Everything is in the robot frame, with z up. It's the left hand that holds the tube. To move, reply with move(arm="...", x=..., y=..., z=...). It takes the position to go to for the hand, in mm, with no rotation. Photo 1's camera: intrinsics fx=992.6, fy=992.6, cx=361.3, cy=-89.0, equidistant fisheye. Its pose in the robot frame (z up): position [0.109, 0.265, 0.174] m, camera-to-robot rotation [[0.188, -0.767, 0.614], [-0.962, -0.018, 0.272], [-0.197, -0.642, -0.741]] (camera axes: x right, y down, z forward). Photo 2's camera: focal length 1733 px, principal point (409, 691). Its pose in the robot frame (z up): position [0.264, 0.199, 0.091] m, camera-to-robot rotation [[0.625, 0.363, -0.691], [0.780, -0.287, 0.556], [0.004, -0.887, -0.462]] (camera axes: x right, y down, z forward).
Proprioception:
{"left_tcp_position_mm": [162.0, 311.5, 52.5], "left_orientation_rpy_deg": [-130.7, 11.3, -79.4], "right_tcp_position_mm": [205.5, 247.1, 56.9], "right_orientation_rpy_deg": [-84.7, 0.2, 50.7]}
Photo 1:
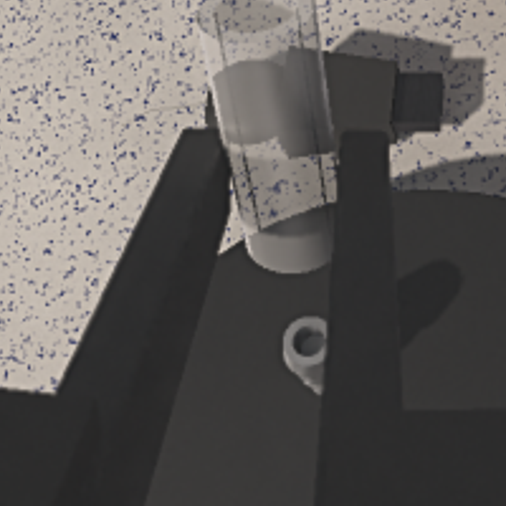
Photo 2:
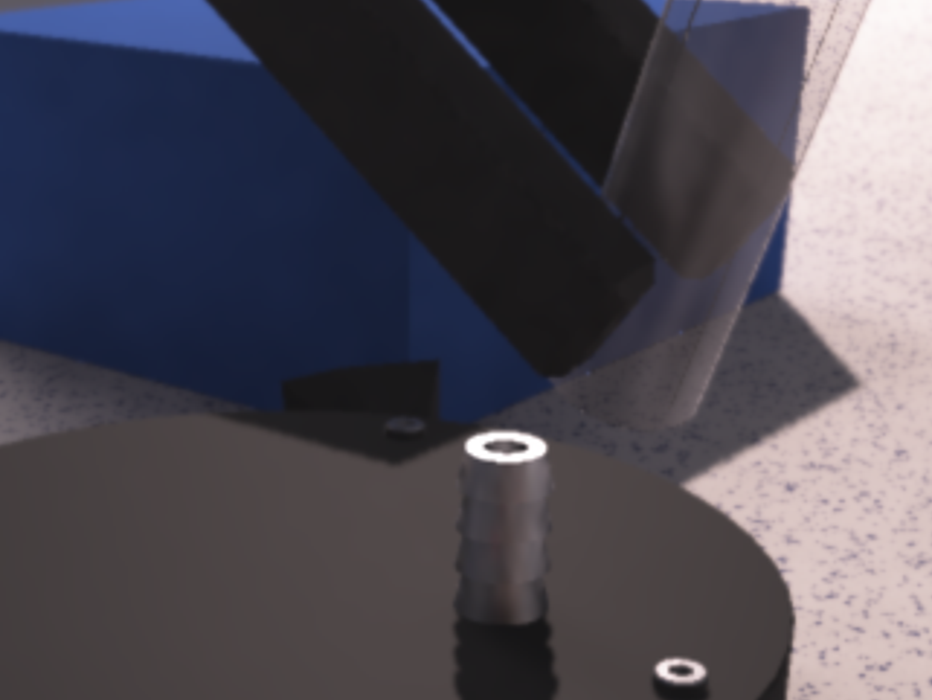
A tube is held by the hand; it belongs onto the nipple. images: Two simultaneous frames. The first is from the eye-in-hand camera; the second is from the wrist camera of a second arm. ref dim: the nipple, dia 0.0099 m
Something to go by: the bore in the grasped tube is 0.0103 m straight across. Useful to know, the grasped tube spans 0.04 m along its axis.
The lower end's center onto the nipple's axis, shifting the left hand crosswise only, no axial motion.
move(arm="left", x=149.0, y=309.2, z=52.5)
